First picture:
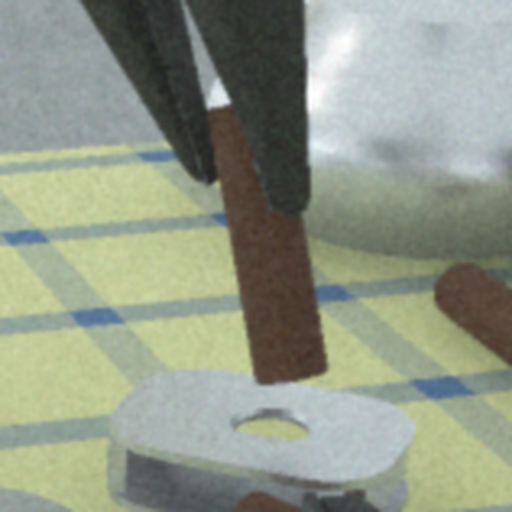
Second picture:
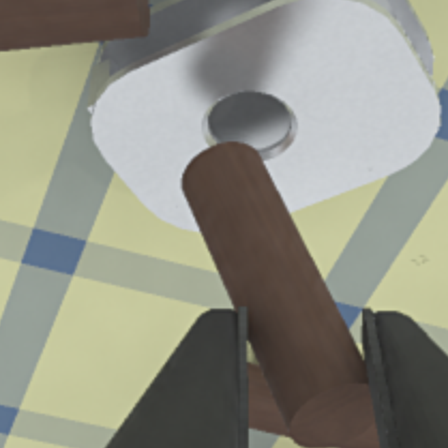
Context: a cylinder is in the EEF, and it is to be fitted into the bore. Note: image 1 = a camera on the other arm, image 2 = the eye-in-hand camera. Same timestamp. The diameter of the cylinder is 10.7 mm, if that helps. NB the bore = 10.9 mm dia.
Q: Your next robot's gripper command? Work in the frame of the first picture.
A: Swing the cylinder's back end 14° right and 13° toward the camera, pivoting on its tip. Shift the cylinder 2 mm left and 3 mm away from the camera. Then slide it straight in.
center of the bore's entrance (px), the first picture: [272, 424]
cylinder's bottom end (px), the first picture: [291, 376]
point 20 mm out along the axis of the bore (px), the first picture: [282, 298]
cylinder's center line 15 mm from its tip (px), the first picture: [274, 274]
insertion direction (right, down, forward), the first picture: [0.01, 0.90, 0.44]
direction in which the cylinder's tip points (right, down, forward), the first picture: [0.20, 0.96, 0.18]
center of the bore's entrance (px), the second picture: [249, 127]
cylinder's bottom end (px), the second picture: [222, 175]
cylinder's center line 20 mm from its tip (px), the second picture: [275, 287]
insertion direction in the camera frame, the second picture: [0.02, -0.75, 0.66]
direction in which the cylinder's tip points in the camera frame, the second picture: [-0.30, -0.70, 0.65]
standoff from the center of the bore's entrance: 9 mm
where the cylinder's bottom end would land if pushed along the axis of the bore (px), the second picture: [223, 125]
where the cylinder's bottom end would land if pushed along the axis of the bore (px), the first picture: [287, 433]
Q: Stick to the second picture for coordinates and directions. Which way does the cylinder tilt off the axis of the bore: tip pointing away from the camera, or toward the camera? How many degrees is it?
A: 1° away
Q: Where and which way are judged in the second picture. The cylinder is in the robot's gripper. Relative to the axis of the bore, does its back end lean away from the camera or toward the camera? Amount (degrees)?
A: 1° toward
